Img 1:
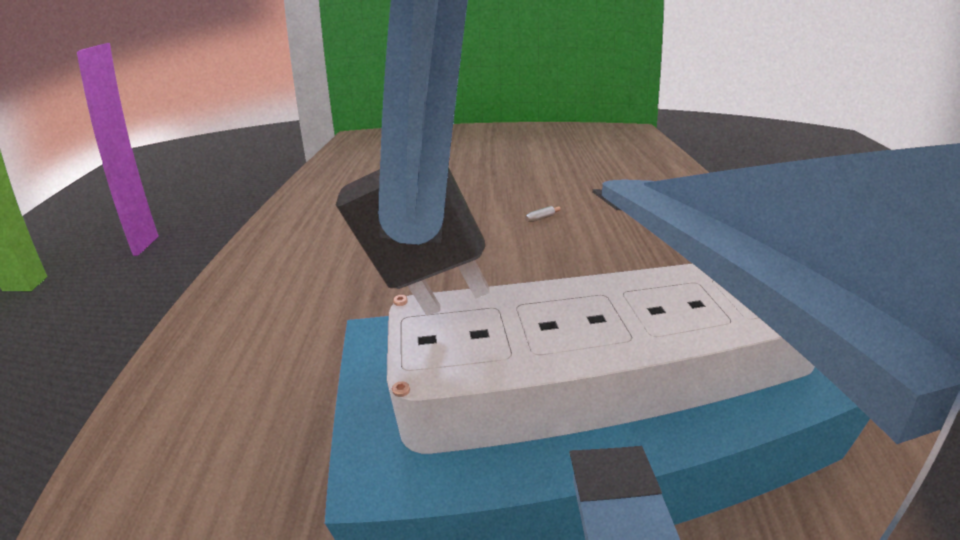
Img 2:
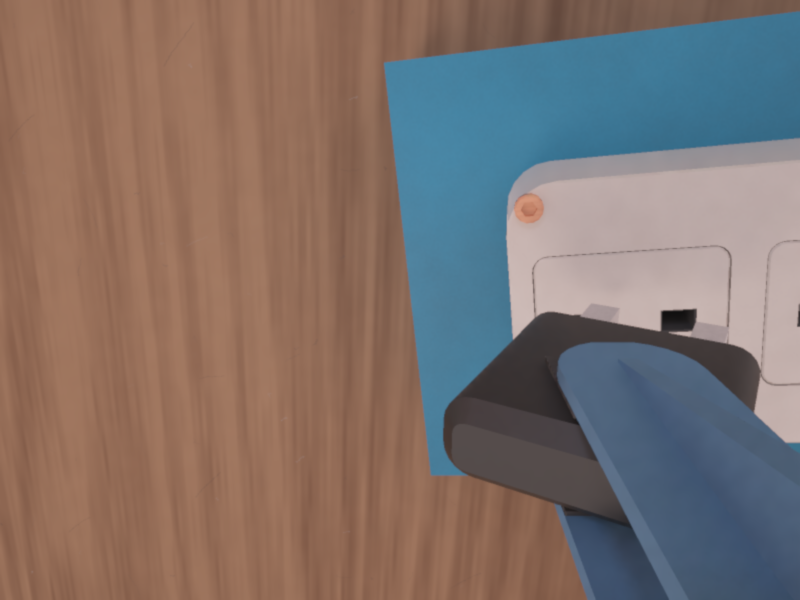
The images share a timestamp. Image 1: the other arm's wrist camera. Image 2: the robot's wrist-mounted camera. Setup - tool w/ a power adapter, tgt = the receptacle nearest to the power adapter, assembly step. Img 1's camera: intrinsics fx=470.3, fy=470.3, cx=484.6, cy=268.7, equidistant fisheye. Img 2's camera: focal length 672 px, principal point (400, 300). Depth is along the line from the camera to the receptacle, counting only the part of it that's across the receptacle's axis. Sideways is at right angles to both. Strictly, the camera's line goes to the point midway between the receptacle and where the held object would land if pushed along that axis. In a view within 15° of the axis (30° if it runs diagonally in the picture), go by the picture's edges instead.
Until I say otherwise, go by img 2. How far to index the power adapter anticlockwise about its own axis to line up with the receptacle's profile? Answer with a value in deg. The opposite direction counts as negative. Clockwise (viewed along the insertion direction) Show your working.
Across its tip, its midline runs from (591, 310) to (728, 335)
Matched to the receptacle, that would run from (590, 317) to (728, 328)
So it's rolled about 6° clockwise
=> 6
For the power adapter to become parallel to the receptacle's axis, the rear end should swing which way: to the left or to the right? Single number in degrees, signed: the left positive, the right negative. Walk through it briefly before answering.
Tip at (656, 322)
50 mm back along its center line: (594, 433)
If it were straight, that would be at (724, 444)
The difference has a component of 112.7 px to the left
At about 6.82 px/mm, that's 112.7 / 6.82 = 16.5 mm
Its rear end leans asin(16.5 / 50) = 19° that way, so its tip points to the right
=> -19
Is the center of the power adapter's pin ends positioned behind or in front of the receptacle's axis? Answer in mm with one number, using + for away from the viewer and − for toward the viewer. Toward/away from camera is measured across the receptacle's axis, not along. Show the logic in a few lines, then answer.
Img 2: tip at (656, 322), receptacle at (629, 323)
Img 1: tip at (458, 302), receptacle at (453, 337)
Let g be the gap along the axis, d the offset away from img 2's camera, and s the offset to the right in img 2
s ≈ 5.2 mm
In img 2 it looks 2.0 mm out along the axis: 0.39 g + 0.92 d - 0.04 s = 2.0
In img 1 it looks 13.9 mm out along the axis: 0.77 g - 0.57 d + 0.27 s = 13.9
Solving: g = 13.7 mm, d = -3.4 mm
=> -3.4
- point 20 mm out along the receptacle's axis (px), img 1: (449, 298)
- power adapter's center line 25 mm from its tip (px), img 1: (430, 255)
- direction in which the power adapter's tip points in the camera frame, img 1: [0.39, 0.76, 0.52]
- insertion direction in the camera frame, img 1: [0.03, 0.85, 0.52]
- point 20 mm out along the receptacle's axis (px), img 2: (645, 357)
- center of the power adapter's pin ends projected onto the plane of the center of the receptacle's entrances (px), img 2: (644, 301)
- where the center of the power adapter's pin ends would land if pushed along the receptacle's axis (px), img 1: (460, 328)
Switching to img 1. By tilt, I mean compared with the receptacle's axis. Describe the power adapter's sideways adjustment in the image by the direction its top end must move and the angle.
Right, 21°
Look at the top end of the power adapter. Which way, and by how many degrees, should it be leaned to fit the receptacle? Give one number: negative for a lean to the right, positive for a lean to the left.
-21°
